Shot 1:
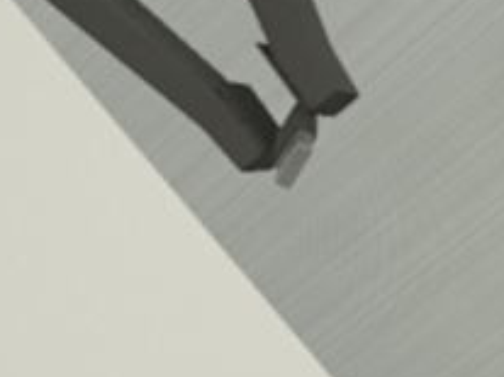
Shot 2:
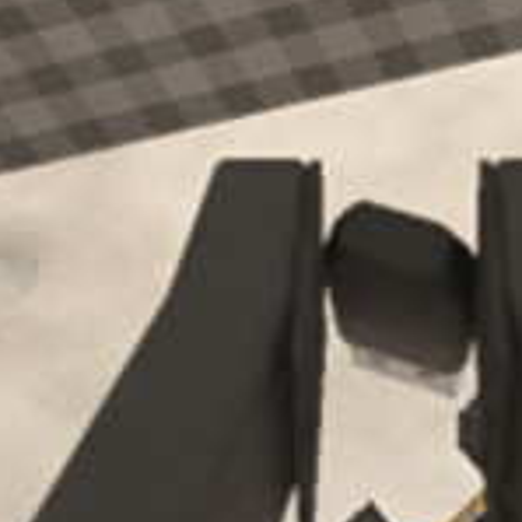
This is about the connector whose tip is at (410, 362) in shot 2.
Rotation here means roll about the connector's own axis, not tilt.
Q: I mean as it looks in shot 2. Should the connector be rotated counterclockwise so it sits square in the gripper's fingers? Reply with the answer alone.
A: Yes

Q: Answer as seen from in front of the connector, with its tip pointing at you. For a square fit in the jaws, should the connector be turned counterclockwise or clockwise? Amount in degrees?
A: 18° clockwise

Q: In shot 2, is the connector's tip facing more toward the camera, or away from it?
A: Away

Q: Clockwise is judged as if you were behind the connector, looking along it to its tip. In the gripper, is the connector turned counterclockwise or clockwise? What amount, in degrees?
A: 18° clockwise

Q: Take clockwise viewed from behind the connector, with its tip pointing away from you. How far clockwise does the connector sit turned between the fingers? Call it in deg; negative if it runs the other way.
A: 18
